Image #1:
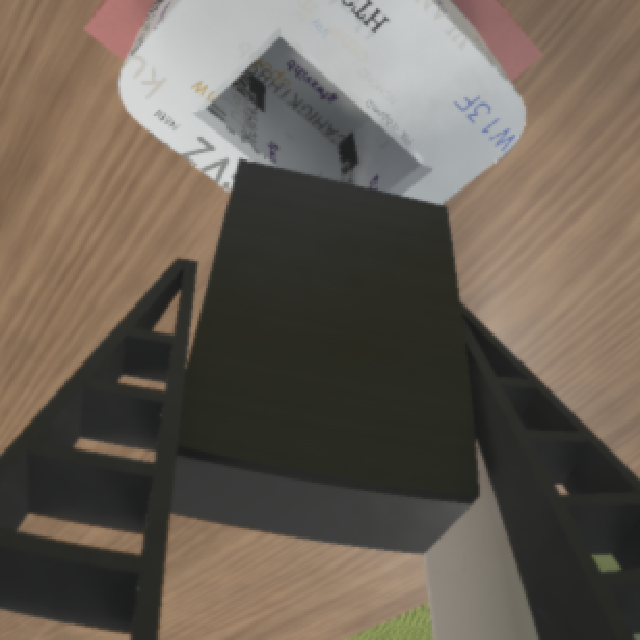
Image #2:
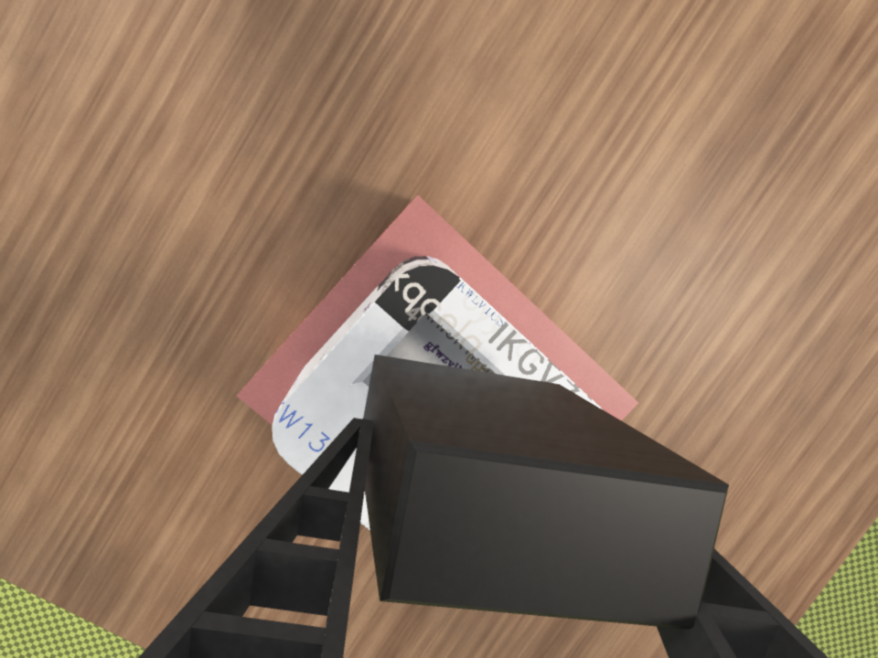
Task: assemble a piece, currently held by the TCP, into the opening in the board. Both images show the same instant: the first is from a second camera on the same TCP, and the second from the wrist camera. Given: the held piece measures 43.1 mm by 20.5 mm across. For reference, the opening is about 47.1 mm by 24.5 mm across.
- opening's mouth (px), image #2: [461, 407]
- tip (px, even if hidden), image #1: [332, 218]
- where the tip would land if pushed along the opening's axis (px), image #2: [451, 387]
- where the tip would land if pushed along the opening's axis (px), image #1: [326, 161]

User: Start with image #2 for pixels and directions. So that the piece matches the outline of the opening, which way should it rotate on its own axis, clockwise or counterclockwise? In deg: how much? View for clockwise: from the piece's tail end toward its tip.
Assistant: clockwise, 31.7 deg

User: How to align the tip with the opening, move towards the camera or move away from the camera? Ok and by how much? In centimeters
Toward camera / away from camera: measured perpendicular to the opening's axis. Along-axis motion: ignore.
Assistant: away, 0.60 cm

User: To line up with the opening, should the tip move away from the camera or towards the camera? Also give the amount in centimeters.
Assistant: away, 0.60 cm
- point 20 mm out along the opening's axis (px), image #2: [469, 432]
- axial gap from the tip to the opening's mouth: 2.19 cm
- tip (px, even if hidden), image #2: [460, 412]
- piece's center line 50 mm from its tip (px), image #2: [524, 494]
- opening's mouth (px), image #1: [317, 141]
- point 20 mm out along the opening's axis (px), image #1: [321, 190]
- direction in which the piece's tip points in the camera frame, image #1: [0.11, -0.57, 0.81]

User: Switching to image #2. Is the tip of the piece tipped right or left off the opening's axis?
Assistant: left
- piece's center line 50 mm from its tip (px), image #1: [318, 418]
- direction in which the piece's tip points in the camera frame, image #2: [-0.16, -0.12, 0.98]
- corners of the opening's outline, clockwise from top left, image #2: [426, 313], [556, 431], [493, 496], [362, 383]
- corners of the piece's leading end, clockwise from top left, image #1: [243, 160], [441, 205], [411, 269], [228, 228]

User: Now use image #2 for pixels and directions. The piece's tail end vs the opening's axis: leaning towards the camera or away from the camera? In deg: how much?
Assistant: towards, 0.8 deg
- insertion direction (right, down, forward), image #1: [0.01, -0.54, 0.84]

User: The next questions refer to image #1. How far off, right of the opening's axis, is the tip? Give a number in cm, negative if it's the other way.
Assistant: 0.17
